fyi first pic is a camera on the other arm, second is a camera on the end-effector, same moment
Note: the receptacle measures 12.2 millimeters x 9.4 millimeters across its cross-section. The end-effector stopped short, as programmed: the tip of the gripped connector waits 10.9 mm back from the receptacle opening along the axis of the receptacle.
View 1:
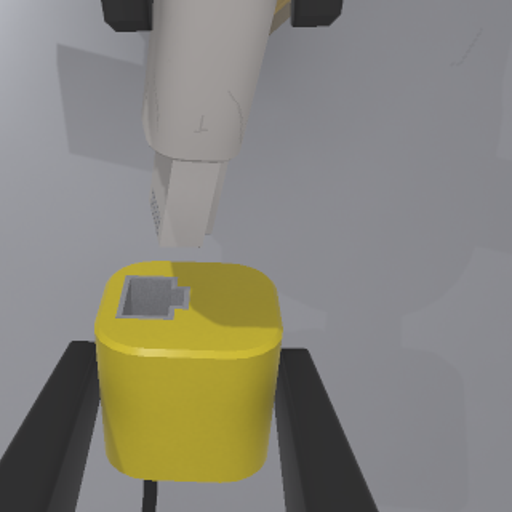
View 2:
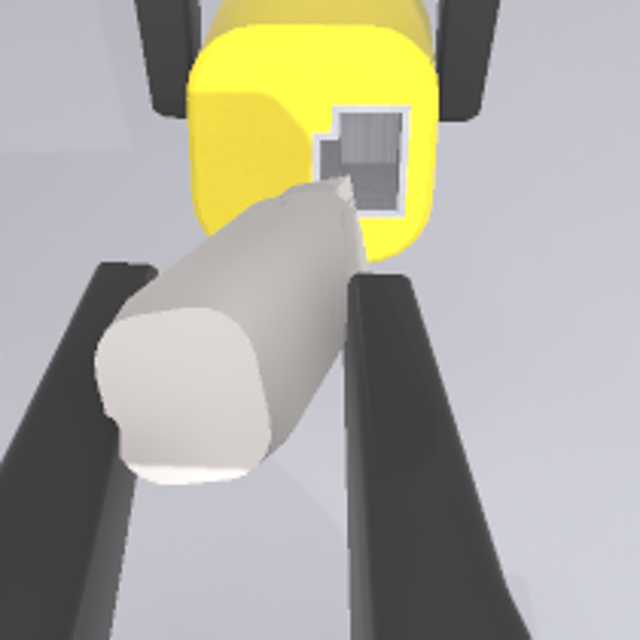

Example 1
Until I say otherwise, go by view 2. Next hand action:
Tilt the gripped connector's tail end 9° to the right and 13° further from the camera, pivoting on its tip. Roll it 13° clockwise, as seen from its tail end. Shift the gripped connector 3.9 mm to the right and 3.9 mm nearer to the camera. Then guide it straight in.
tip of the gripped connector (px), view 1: (174, 224)
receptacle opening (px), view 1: (148, 296)
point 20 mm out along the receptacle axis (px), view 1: (145, 173)
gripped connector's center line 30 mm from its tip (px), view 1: (209, 19)
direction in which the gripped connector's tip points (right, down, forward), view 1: [-0.16, 0.62, 0.77]
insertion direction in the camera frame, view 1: [-0.02, 0.79, 0.61]
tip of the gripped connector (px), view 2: (330, 231)
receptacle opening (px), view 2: (369, 162)
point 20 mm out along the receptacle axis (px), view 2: (367, 236)
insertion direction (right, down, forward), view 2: [0.10, -0.53, 0.85]
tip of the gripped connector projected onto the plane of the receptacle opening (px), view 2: (334, 192)
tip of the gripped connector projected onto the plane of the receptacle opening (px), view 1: (174, 285)
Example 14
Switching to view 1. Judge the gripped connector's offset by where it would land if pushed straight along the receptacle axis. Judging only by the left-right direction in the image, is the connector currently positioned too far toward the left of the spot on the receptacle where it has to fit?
No
